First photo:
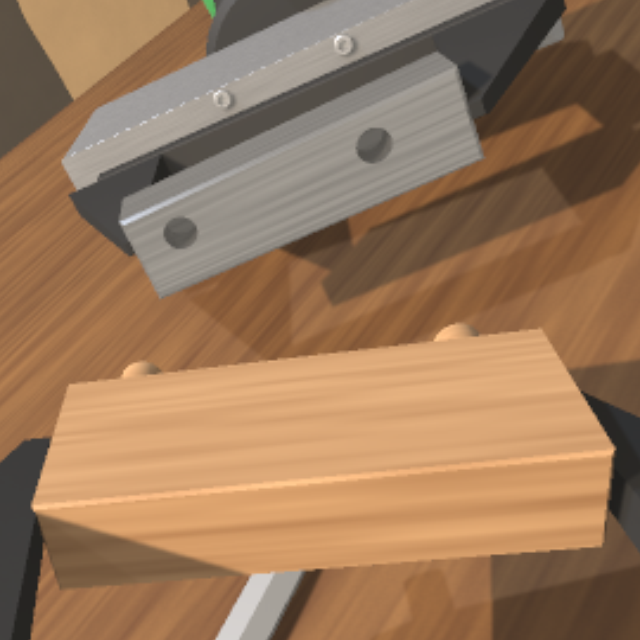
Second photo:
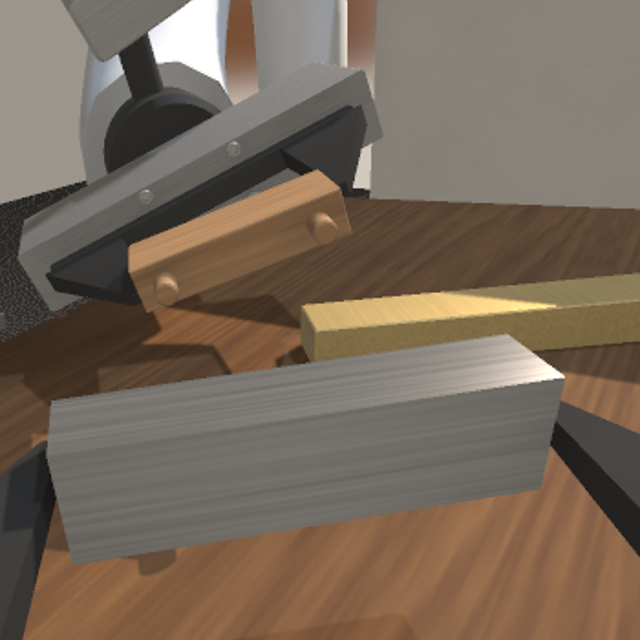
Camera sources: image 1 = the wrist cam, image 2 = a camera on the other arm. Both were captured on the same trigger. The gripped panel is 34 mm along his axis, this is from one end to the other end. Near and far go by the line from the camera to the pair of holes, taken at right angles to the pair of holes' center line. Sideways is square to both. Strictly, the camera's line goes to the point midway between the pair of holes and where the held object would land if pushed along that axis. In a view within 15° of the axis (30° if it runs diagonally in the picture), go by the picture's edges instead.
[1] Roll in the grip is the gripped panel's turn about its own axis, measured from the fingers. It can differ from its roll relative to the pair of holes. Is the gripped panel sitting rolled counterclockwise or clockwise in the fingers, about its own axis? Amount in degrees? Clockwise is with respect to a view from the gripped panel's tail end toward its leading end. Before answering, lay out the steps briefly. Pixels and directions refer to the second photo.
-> Across its leading end, its midline runs from (155, 299) to (338, 228)
Square in the fingers, that would run from (159, 306) to (335, 221)
So it's rolled about 5° counterclockwise
=> Counterclockwise, 5 degrees
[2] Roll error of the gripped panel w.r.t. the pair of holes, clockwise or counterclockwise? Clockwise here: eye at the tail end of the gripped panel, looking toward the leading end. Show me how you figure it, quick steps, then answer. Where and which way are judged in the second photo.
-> Across its leading end, its midline runs from (155, 299) to (338, 228)
Matched to the pair of holes, that would run from (149, 275) to (341, 253)
So it's rolled about 16° clockwise
=> Clockwise
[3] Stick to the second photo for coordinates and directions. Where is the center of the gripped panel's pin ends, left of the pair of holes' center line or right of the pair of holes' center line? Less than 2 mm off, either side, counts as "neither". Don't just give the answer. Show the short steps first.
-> Leading end at (245, 264), pair of holes at (308, 401)
Gap along the axis ≈ 69.3 mm
Pushed straight in, it lands at (332, 397)
Its miss has a component of 21.8 px right
Scale that way ≈ 6.14 px/mm
Offset = 21.8 / 6.14 = 3.6 mm
=> Right
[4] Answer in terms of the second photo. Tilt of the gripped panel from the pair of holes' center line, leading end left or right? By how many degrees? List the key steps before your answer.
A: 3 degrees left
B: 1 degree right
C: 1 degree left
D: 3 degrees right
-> Leading end at (245, 264)
30 mm back along its center line: (230, 231)
If it were straight, that would be at (224, 232)
The difference has a component of 5.9 px right
At about 3.46 px/mm, that's 5.9 / 3.46 = 1.7 mm
Its tail end leans asin(1.7 / 30) = 3° that way, so its leading end points left
=> A
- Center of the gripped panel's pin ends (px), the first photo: (295, 360)
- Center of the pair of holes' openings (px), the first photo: (274, 190)
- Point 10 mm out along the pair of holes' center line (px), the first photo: (279, 206)
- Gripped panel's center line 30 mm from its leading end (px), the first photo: (311, 501)
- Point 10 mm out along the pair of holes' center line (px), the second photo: (292, 373)
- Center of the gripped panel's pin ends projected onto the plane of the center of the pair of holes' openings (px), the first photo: (257, 197)
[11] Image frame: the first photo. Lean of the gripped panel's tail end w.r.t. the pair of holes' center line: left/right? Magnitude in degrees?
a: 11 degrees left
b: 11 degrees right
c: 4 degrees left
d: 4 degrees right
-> c
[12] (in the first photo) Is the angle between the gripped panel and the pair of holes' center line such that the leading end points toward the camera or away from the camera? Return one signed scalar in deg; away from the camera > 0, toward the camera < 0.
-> -1
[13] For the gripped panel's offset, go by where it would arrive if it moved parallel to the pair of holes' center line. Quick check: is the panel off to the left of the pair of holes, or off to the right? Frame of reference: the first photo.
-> It's off to the left.
